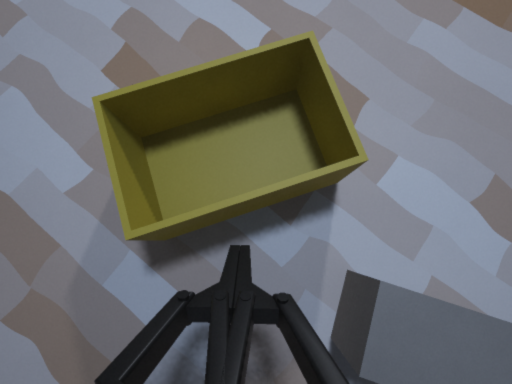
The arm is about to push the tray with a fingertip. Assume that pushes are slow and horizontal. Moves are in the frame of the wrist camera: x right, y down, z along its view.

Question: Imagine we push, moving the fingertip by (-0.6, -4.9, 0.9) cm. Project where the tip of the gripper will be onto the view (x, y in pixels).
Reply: (231, 163)

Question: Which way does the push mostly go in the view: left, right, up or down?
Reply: up

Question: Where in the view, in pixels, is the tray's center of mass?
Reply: (232, 149)

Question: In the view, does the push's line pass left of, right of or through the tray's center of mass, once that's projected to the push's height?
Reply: Through it

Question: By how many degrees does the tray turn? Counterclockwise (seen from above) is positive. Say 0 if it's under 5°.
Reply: 0

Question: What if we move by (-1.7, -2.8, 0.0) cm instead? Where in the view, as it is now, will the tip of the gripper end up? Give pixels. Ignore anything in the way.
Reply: (208, 199)

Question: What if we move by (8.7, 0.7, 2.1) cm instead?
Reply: (381, 255)
